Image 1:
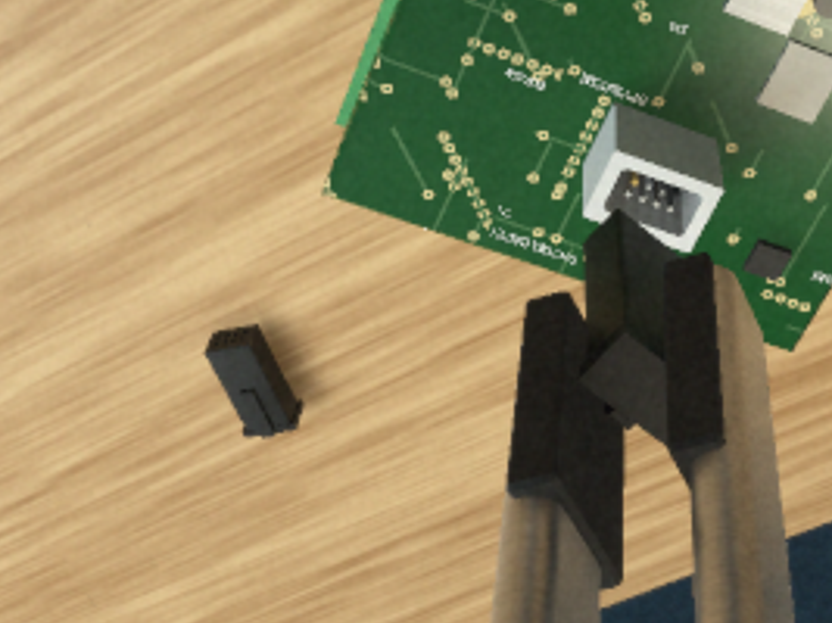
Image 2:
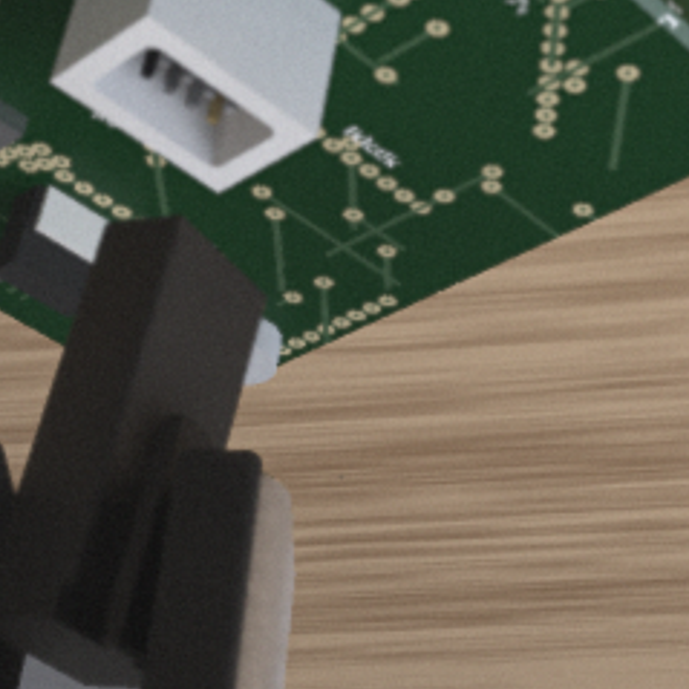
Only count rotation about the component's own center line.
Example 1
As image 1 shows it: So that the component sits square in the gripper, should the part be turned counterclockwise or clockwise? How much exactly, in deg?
clockwise, 28 deg
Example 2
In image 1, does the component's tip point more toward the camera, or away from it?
away
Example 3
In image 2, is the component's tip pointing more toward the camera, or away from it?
away
